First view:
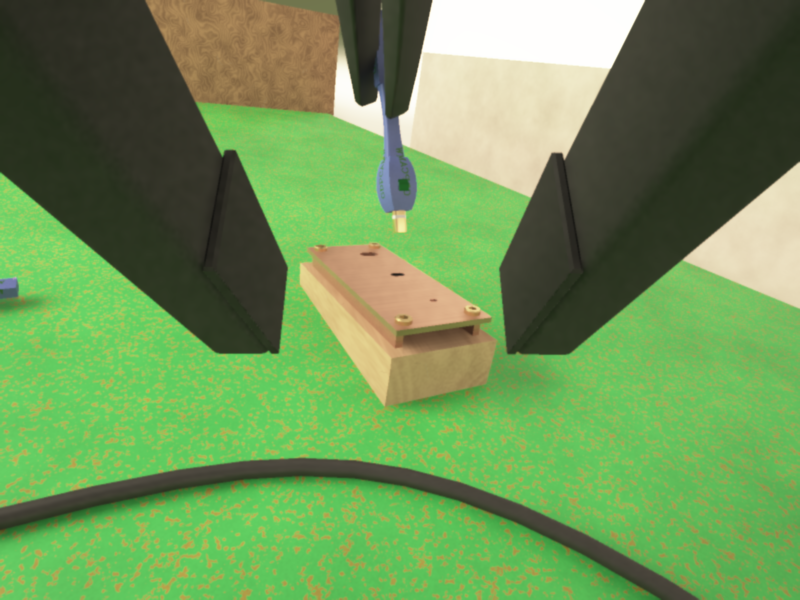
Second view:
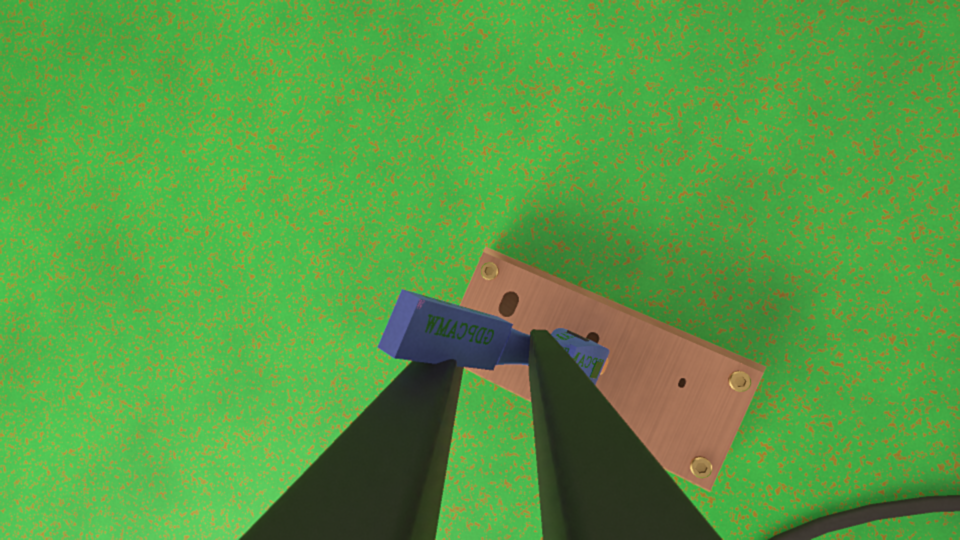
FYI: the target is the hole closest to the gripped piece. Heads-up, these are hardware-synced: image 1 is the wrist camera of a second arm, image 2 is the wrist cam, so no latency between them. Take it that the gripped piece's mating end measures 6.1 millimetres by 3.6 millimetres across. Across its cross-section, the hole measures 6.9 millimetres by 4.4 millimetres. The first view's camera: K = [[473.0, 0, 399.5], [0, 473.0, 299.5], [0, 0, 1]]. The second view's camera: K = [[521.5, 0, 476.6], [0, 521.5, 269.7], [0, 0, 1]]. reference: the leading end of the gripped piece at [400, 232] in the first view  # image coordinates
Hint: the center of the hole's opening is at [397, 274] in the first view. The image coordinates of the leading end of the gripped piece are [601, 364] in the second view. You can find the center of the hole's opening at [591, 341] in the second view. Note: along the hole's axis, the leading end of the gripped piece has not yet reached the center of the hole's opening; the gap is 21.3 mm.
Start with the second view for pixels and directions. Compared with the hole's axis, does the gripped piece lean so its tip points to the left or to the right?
Right

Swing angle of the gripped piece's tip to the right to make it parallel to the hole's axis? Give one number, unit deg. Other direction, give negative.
-19

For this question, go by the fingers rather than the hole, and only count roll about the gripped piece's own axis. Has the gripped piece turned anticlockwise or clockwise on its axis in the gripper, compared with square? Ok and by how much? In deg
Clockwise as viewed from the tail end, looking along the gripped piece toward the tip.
Clockwise, 25 deg

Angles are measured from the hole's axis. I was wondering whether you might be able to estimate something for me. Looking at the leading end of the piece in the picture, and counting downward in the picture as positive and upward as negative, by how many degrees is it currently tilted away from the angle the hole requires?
+8°

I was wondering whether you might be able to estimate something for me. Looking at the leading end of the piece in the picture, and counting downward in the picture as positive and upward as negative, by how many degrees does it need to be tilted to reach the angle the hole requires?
-8°

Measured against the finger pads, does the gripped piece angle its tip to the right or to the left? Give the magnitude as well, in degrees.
Right, 32 deg

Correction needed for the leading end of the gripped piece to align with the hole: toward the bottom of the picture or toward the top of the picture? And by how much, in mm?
Up, 5.9 mm
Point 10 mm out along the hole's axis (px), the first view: [399, 253]

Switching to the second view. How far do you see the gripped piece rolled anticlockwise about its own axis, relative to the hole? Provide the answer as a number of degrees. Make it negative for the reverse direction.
1
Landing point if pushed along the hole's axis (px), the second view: [602, 359]
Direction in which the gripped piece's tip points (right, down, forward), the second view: [0.55, 0.22, 0.80]
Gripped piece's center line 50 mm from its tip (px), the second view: [520, 348]

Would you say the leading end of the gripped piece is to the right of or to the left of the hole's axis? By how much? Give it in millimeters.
Right, 3.6 mm

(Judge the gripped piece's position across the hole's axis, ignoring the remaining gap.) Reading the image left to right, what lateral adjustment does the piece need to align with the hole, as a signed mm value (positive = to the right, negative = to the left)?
-3.6 mm
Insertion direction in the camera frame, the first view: [-0.09, 0.92, 0.37]
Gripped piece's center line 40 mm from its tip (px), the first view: [392, 137]
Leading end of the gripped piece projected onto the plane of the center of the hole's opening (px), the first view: [395, 279]

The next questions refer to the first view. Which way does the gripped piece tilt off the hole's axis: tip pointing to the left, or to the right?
Right

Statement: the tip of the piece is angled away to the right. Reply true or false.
true
